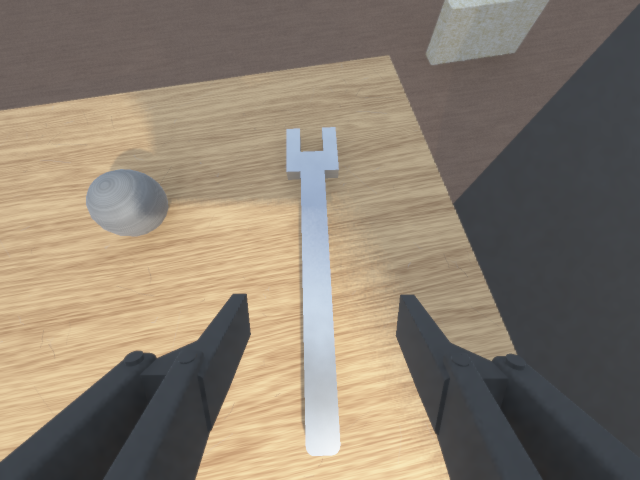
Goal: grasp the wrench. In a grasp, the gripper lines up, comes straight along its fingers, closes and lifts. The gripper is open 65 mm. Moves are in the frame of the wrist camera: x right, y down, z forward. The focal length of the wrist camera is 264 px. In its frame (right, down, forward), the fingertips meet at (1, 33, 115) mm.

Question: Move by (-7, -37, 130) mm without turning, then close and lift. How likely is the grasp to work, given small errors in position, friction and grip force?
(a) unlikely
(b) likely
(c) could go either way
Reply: b

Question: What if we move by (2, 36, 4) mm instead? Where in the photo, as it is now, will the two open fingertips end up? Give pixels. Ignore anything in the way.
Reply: (256, 390) and (400, 392)

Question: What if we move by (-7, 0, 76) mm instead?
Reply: (267, 285) and (356, 285)

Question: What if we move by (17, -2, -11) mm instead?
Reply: (283, 317) and (448, 318)

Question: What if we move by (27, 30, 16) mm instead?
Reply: (311, 365) and (442, 366)
